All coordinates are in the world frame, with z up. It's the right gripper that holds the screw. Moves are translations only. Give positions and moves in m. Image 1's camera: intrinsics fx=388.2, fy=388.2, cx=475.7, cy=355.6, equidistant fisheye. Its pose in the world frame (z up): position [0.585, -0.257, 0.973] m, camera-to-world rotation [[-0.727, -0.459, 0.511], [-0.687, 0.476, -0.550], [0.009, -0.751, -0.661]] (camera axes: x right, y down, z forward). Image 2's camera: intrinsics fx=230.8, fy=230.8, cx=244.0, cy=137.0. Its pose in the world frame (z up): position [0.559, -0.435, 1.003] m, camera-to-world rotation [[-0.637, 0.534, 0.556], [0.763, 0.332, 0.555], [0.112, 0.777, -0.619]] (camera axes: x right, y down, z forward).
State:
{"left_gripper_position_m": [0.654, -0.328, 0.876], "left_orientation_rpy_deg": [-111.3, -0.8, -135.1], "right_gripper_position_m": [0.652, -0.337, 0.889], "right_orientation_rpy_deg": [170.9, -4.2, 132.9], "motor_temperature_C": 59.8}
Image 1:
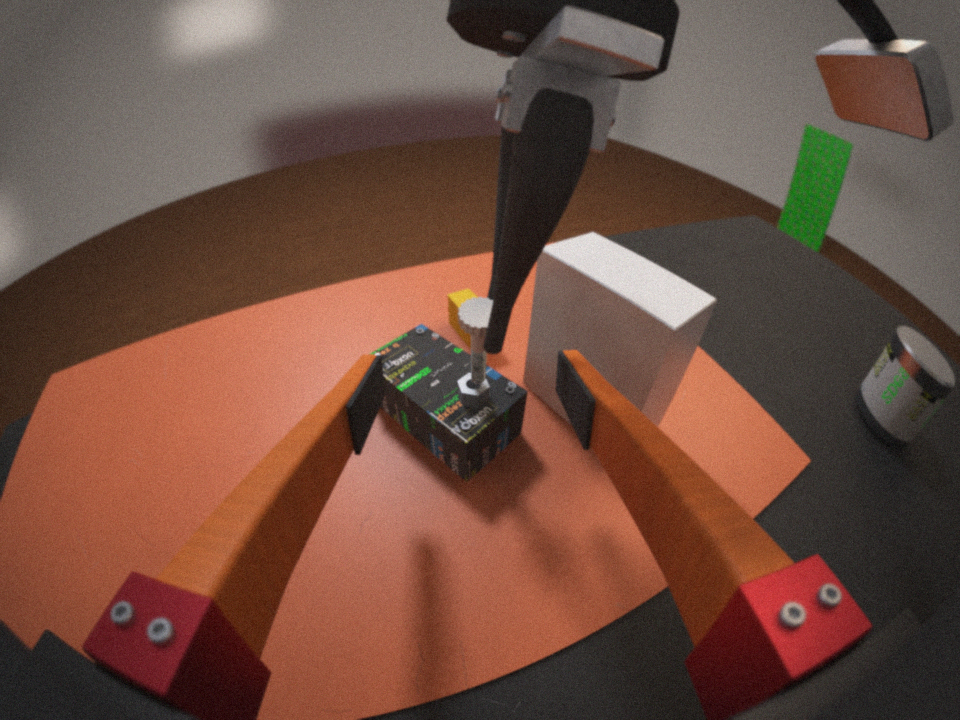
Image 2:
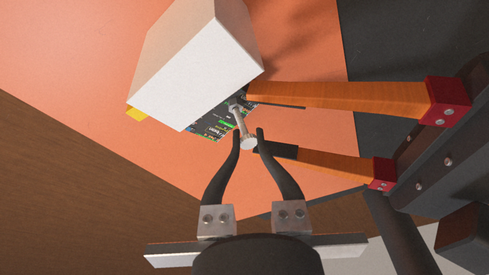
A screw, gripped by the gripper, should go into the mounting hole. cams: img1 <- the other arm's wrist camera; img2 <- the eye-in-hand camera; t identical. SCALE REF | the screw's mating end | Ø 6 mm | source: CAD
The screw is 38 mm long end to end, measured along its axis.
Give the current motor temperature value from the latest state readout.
59.8 C

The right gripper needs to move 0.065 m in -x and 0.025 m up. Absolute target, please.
[0.587, -0.337, 0.914]

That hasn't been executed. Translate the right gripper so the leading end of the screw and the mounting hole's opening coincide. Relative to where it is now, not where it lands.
[0.001, 0.001, -0.003]
